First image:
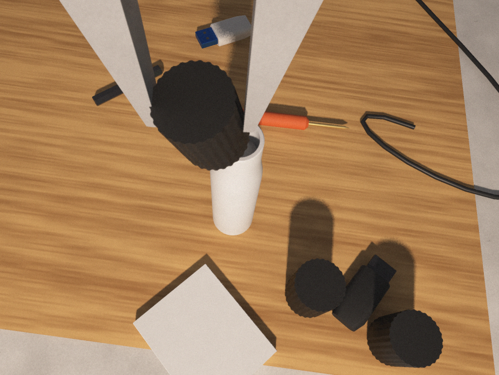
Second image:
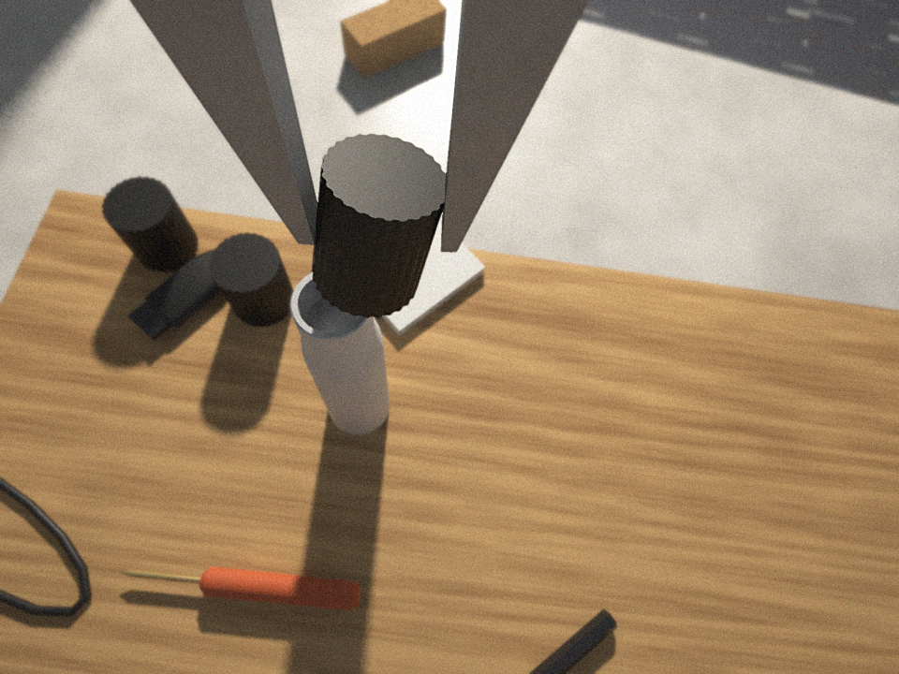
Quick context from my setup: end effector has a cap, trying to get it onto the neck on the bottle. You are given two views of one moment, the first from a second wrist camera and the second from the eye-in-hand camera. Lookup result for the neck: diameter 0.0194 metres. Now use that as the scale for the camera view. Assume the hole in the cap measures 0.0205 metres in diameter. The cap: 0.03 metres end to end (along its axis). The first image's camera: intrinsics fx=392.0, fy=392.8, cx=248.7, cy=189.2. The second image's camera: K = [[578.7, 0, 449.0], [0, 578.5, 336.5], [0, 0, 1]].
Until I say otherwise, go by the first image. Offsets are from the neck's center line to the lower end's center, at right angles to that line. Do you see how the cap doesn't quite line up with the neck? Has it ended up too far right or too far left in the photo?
It's ended up too far left.
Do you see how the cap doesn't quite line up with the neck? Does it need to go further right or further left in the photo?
It needs to go further right.
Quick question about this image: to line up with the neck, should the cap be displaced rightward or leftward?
It should be displaced rightward.
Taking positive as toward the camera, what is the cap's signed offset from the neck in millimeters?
+3.7 mm
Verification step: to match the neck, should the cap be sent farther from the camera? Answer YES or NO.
YES
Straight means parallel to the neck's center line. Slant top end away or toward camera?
away
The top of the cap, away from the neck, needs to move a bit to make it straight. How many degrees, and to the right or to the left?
10.7° to the right
